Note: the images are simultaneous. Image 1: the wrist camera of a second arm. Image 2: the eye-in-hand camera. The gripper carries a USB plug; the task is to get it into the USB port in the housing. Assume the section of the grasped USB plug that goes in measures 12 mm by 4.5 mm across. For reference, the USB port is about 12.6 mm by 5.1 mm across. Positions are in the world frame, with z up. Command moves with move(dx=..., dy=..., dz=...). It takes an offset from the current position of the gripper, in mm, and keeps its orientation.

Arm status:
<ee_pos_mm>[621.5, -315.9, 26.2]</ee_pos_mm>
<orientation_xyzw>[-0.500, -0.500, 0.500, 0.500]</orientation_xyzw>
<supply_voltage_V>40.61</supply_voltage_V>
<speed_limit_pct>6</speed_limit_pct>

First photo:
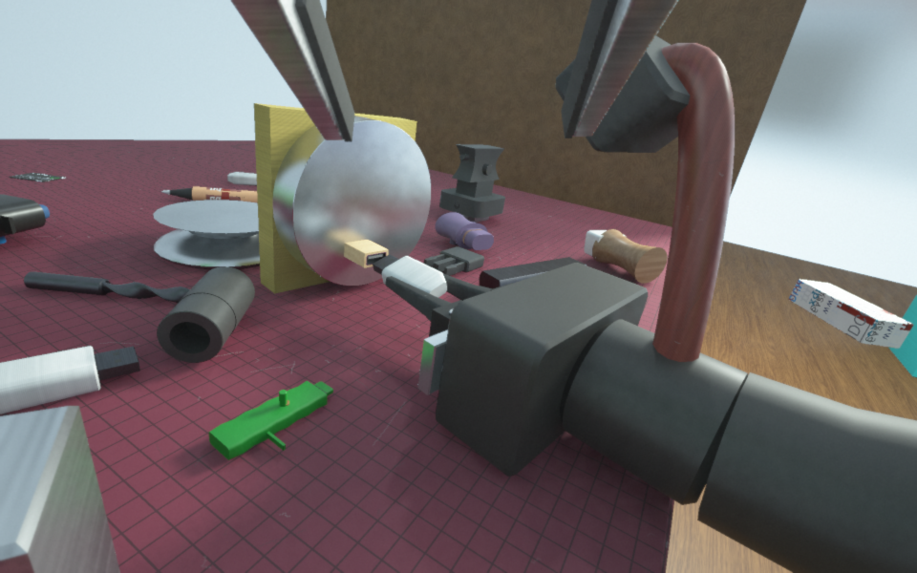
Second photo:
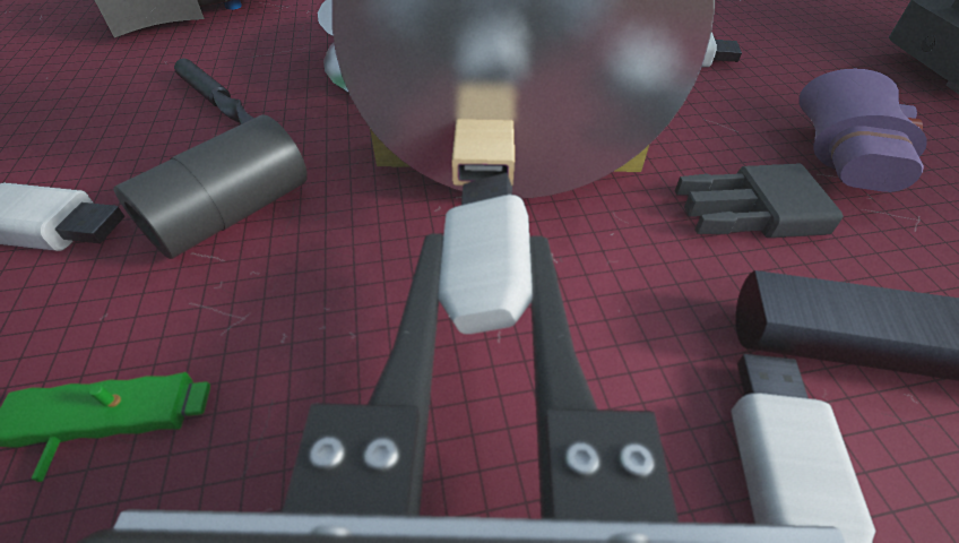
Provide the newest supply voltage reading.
40.61 V
